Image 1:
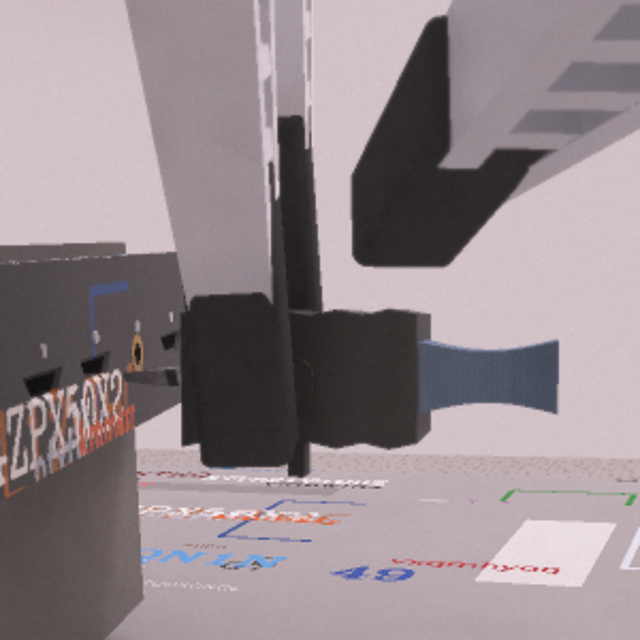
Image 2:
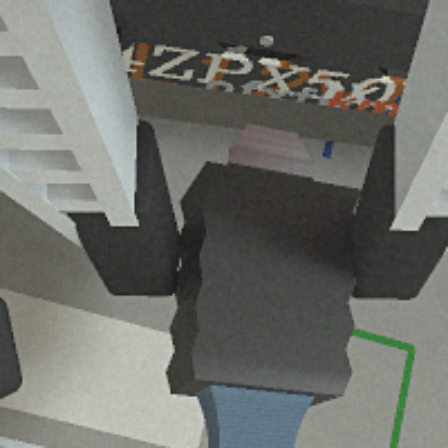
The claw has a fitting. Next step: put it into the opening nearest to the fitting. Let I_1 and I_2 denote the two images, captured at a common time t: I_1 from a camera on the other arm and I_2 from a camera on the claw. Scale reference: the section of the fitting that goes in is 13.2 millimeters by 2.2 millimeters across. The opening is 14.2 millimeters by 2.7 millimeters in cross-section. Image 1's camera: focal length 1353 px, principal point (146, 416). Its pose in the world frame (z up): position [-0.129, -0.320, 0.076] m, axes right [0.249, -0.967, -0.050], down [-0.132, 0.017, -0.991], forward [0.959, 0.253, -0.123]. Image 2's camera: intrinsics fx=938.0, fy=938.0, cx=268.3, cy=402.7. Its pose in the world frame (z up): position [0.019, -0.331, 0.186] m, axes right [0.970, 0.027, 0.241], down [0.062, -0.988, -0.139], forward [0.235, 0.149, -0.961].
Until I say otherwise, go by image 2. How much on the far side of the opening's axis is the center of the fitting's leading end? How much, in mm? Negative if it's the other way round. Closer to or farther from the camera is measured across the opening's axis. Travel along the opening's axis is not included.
0

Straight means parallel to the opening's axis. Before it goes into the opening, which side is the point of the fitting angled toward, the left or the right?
It's angled toward the right.

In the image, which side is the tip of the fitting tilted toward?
Right

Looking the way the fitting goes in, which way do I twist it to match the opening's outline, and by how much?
Counterclockwise, 3.6°

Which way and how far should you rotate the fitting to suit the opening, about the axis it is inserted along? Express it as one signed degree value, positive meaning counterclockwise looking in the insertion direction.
+3.6°
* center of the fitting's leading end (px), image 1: (131, 376)
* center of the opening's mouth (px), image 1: (44, 385)
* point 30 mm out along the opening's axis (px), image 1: (259, 380)
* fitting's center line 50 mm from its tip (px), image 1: (507, 375)
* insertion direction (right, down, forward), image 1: [-0.97, 0.02, 0.25]
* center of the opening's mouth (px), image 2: (258, 55)
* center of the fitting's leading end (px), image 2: (271, 130)
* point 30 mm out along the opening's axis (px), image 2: (252, 248)
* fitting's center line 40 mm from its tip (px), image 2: (253, 397)
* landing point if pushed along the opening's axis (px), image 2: (274, 55)
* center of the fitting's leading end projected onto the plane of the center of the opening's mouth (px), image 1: (49, 378)
